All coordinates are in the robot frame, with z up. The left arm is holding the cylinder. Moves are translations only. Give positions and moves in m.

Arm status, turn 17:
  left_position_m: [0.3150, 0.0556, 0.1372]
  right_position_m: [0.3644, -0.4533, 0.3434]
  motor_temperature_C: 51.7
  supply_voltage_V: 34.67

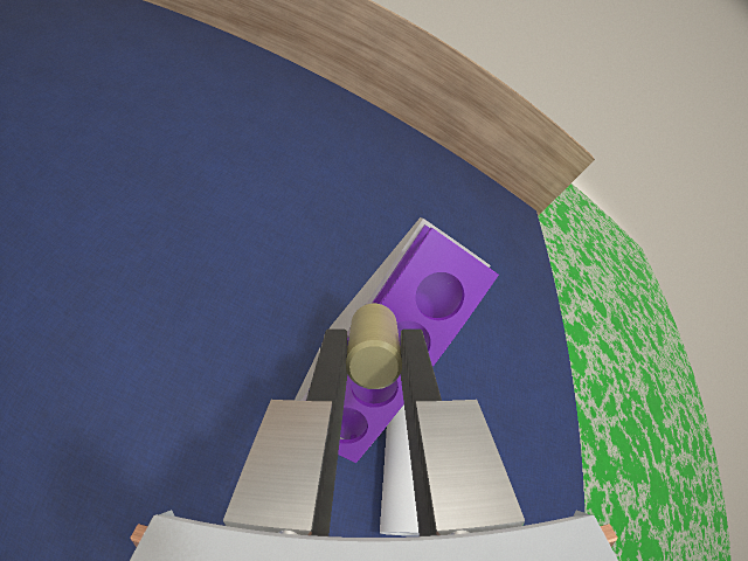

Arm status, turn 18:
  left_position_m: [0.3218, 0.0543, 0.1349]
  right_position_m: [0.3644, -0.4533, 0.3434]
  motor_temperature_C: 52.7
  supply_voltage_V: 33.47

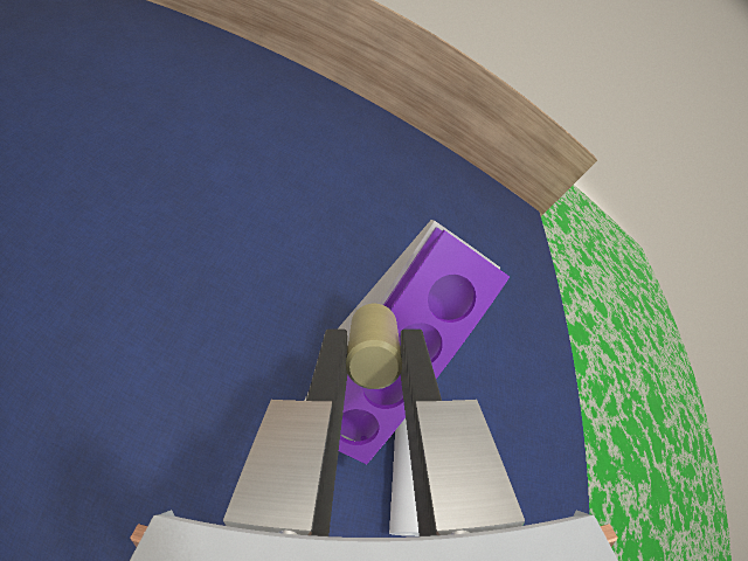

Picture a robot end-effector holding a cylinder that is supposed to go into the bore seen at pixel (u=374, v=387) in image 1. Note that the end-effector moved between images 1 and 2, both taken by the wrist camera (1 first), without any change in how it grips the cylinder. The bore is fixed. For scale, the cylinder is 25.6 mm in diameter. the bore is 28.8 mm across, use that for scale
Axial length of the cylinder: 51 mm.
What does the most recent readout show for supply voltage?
33.47 V
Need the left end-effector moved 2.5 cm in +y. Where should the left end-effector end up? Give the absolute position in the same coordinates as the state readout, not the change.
[0.3218, 0.0793, 0.1349]
